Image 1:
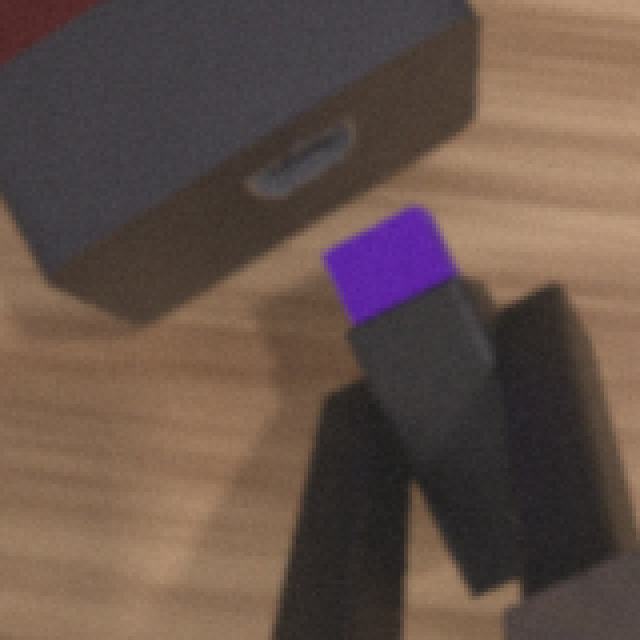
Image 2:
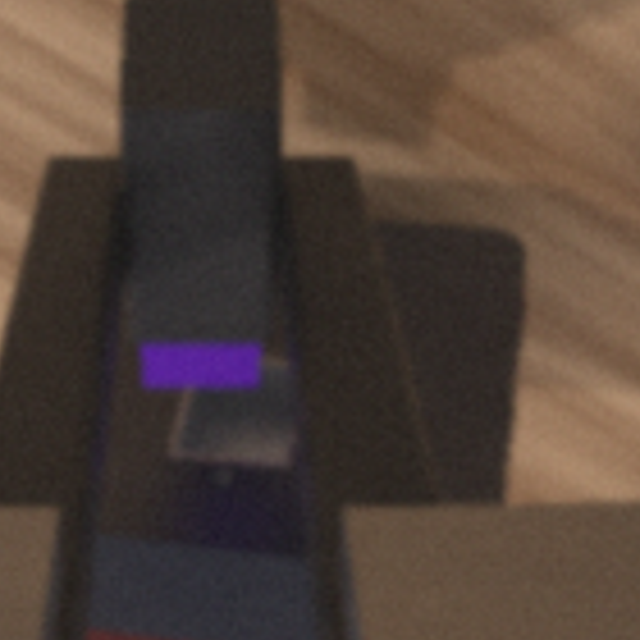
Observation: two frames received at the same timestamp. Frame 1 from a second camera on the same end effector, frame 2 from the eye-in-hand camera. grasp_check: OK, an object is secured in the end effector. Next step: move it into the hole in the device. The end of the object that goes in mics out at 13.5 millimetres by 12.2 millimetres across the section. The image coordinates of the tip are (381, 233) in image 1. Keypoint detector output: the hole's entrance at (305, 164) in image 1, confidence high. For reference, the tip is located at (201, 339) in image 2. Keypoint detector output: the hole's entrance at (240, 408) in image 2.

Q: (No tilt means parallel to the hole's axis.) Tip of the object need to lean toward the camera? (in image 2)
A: Yes
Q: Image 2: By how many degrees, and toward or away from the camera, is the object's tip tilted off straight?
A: 2 degrees, away from the camera.
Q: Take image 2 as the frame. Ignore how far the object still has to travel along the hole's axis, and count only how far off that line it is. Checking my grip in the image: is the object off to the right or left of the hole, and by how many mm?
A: Left, 3.1 mm
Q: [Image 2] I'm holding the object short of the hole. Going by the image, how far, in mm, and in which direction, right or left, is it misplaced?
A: 3.1 mm, left
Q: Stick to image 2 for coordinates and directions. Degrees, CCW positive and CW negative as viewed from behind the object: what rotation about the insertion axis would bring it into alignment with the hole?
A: -12°
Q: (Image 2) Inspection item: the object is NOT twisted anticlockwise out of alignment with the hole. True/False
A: False
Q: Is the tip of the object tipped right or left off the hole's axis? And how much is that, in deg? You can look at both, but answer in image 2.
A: left, 6°
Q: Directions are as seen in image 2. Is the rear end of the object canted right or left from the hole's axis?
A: right
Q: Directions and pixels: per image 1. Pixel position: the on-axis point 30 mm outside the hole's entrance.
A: (439, 379)
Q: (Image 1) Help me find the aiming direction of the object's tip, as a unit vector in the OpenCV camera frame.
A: [-0.43, -0.90, 0.10]
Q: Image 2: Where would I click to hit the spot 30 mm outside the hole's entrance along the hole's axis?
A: (213, 229)
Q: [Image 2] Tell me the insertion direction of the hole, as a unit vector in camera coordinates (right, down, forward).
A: [0.11, 0.73, 0.67]
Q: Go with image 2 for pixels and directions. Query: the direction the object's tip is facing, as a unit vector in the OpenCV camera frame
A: [0.00, 0.72, 0.69]
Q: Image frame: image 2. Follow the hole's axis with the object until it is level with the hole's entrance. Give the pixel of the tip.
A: (212, 405)
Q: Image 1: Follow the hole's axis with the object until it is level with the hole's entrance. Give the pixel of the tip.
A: (329, 149)
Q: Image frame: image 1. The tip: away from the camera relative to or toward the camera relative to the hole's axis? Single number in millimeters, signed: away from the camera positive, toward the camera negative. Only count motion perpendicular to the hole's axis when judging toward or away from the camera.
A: 0.2
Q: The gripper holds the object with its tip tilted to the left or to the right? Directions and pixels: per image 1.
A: The tip is tilted to the right.
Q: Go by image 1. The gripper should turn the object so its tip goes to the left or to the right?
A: So the tip goes to the left.
